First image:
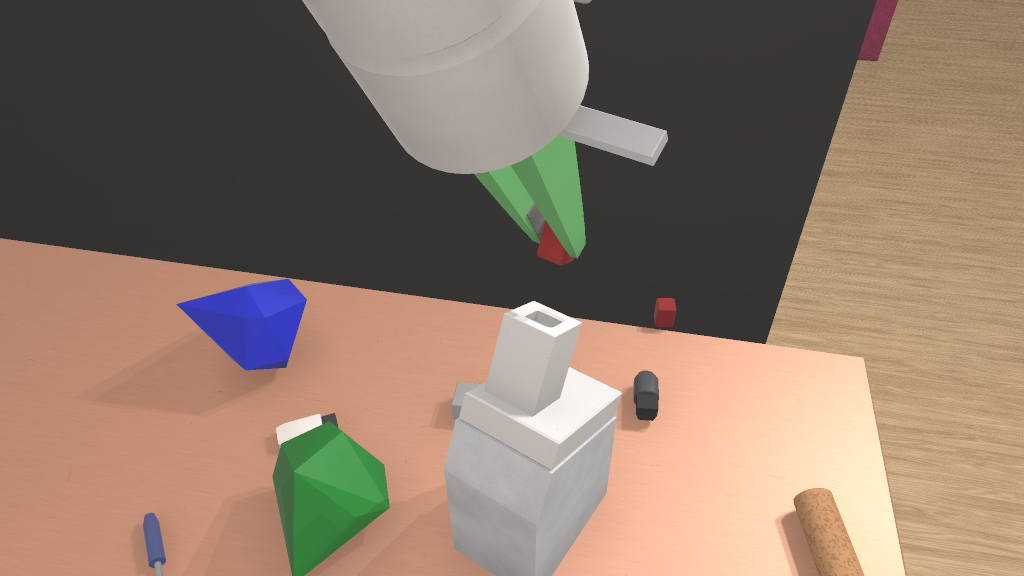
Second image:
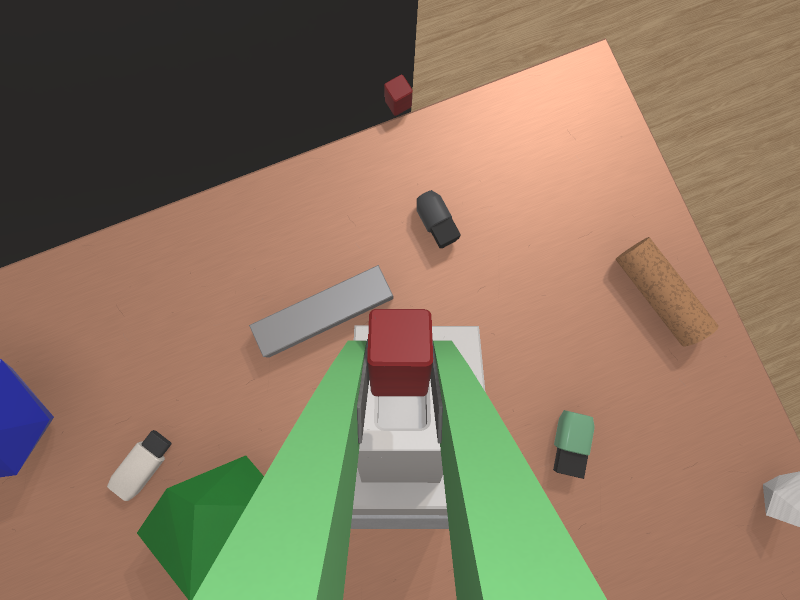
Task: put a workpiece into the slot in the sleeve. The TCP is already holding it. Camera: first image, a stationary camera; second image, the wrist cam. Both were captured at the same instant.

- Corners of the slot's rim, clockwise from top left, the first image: x=523, y=315, x=538, y=308, x=564, y=320, x=549, y=327
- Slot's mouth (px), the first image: x=543, y=317
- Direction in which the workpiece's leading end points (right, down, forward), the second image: [-0.01, 0.52, 0.85]
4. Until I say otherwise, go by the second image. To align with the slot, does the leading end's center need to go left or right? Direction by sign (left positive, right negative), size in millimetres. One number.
-1.2
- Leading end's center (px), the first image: x=554, y=258
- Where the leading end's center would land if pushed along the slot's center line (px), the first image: x=538, y=318
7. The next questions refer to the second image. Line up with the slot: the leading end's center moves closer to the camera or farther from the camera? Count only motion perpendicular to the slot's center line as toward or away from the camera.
Farther
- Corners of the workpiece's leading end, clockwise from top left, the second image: x=374, y=348, x=423, y=348, x=425, y=395, x=373, y=394
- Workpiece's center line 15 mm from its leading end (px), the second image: x=400, y=345
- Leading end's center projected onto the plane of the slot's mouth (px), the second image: x=398, y=413
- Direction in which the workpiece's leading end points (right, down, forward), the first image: [-0.23, 0.91, 0.36]
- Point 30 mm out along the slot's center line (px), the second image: x=403, y=365
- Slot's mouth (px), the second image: x=402, y=403
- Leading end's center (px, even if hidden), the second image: x=399, y=370
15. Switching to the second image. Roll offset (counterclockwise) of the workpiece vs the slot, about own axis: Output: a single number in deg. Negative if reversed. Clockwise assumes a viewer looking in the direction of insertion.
0
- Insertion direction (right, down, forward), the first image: [-0.23, 0.91, 0.35]
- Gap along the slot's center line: 33.5 mm
